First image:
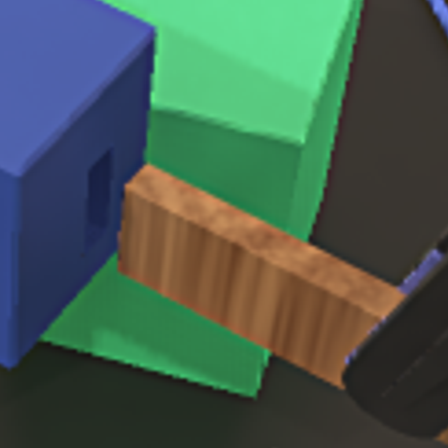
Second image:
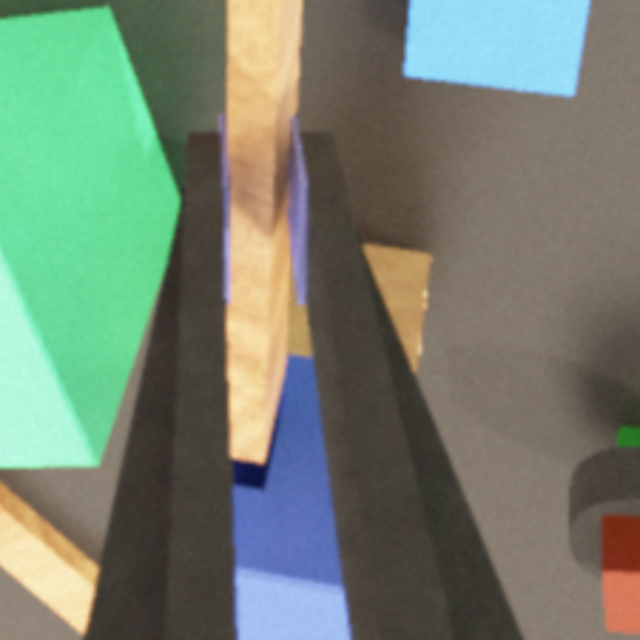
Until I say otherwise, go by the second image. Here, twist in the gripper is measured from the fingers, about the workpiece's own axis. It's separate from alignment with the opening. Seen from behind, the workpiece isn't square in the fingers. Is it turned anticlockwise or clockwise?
clockwise
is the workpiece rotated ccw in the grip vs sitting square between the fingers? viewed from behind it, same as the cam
no
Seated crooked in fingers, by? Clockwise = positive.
+13°
